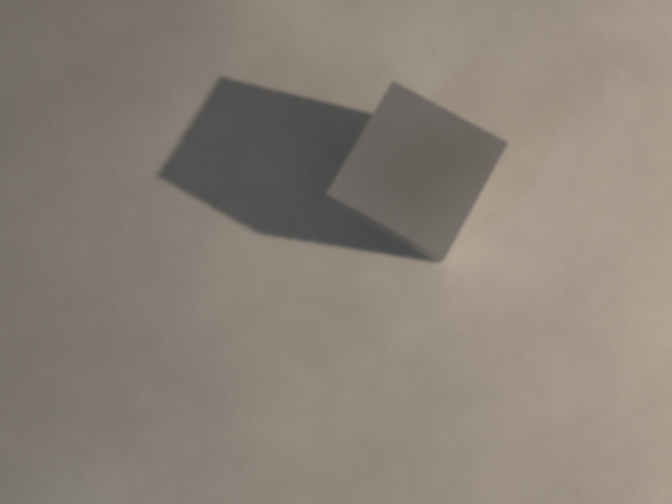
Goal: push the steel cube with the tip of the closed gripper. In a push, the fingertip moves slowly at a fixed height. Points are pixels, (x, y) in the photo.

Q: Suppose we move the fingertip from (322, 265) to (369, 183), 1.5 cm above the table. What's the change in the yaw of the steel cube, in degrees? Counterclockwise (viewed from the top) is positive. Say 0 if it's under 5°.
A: -35

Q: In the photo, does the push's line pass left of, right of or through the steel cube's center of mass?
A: Left of it

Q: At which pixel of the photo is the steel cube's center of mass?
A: (417, 180)
